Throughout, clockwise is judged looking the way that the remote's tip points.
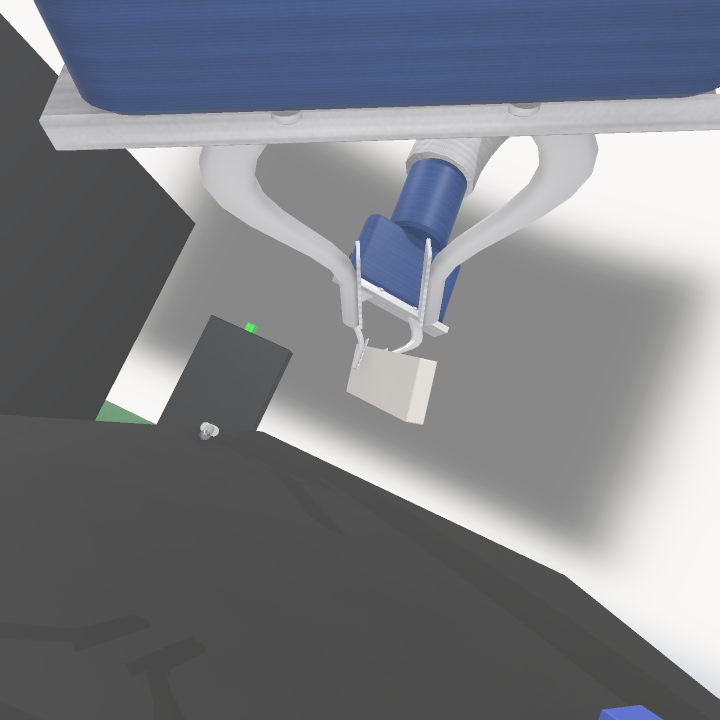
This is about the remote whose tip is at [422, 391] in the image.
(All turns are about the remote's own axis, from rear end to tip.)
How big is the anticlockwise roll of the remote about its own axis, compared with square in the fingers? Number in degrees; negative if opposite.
-14
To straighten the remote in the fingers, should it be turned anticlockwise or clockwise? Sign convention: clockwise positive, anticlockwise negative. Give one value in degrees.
-14
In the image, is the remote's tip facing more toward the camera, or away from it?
Toward
